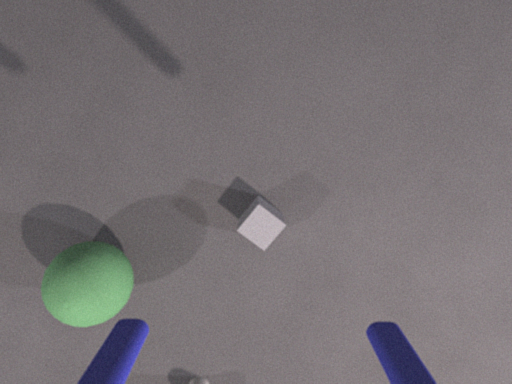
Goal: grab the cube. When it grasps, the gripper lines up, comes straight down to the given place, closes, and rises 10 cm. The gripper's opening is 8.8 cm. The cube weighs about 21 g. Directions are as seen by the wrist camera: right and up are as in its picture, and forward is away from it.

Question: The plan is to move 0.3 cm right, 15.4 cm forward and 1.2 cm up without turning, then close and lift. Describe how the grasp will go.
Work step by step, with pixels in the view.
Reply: Open fingertips: (209, 242) and (310, 243)
Their height above the table: 1.5 cm
Way in: clear.
The fingers overlap it by 1.4 cm from their tips.
They meet a corner or a slope.
That's too steep for friction to hold.
Answer: It slips out as the fingers close.

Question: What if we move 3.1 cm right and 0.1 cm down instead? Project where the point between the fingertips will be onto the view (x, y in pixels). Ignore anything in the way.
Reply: (333, 332)

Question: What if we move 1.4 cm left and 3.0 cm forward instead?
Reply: (230, 303)
